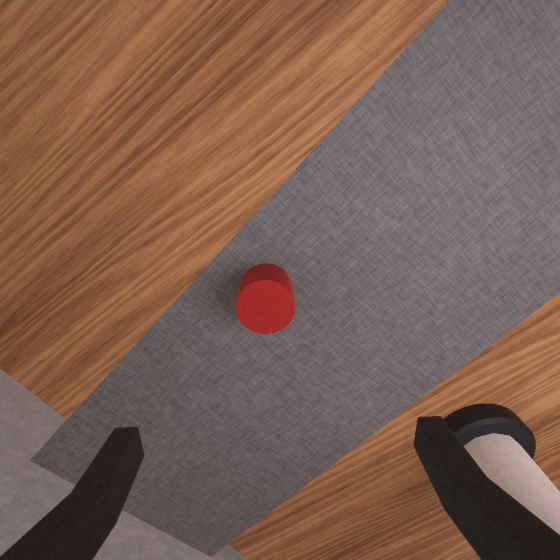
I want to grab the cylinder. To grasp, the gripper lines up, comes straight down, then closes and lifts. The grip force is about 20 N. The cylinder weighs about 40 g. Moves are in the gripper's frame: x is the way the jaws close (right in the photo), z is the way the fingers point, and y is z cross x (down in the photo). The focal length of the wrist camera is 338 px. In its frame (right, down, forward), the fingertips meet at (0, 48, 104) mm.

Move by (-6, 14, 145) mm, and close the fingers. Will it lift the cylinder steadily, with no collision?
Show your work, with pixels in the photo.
Open fingertips: (208, 294) and (324, 291)
Their height above the table: 18 mm
Way in: clear.
The fingers overlap it by 17 mm from their tips.
Width at the pads: 39 mm
Once gripped, the pads press on it head-on.
Weight: about 40 g
Center of mass: (265, 297), 3 mm horizontally from the middle of where it's gripped
The pads can hold that.
Answer: Yes.

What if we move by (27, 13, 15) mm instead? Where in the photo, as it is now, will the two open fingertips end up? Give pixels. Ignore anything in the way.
(236, 433) and (468, 425)

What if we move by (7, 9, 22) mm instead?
(186, 413) and (409, 405)

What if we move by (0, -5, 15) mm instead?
(153, 394) and (398, 386)

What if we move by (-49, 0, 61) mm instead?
(83, 341) and (261, 335)
